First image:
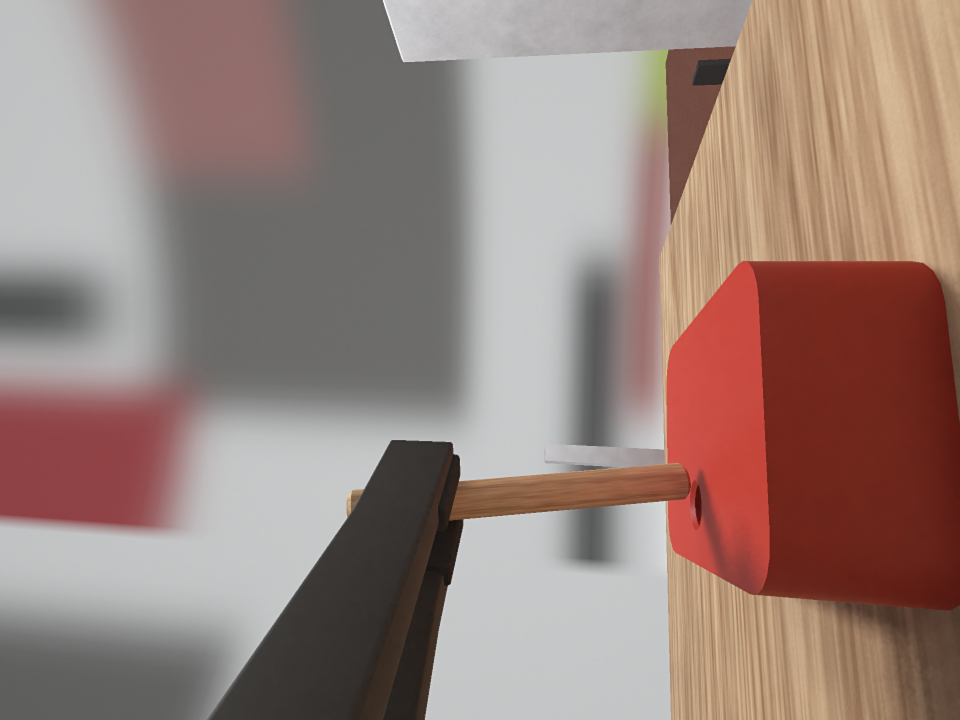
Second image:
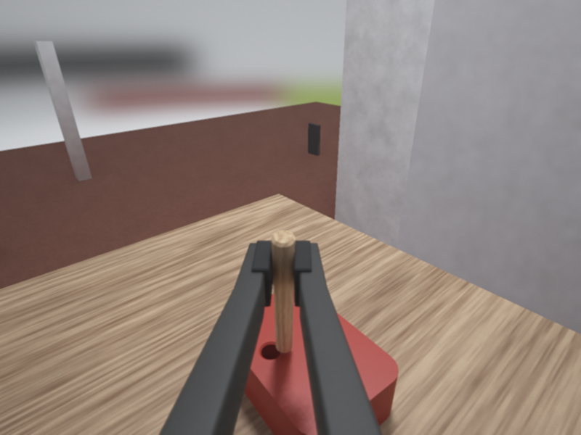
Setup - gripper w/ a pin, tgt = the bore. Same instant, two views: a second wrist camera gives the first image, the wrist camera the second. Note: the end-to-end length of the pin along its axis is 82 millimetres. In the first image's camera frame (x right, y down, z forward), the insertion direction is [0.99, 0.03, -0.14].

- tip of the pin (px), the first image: [684, 480]
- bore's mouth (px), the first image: [695, 504]
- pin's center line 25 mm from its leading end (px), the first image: [586, 489]
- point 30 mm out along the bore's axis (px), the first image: [575, 497]
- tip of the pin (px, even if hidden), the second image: [284, 346]
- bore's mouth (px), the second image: [270, 350]
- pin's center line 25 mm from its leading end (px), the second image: [284, 320]
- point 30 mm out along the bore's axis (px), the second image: [268, 307]
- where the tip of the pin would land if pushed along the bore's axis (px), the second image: [284, 350]
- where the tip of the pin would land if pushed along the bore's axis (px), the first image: [699, 481]
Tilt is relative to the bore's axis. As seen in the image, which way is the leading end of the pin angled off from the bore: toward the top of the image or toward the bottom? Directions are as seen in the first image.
top
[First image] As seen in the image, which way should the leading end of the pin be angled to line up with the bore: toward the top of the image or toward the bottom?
bottom
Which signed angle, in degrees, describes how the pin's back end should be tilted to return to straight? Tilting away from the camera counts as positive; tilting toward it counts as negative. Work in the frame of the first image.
+13°
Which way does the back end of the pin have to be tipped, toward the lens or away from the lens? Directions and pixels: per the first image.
Away from the lens
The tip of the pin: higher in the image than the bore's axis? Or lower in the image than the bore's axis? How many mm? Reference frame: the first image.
5.8 mm higher
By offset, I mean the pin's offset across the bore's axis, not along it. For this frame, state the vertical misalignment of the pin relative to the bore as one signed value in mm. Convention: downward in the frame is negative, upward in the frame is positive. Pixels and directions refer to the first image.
+5.8 mm
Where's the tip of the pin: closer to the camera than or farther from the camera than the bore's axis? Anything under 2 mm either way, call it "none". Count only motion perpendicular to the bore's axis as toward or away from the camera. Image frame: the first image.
closer
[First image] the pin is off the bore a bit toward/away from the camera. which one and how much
toward, 4.6 mm
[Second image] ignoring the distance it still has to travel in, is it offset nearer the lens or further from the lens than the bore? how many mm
nearer the lens, 0.8 mm
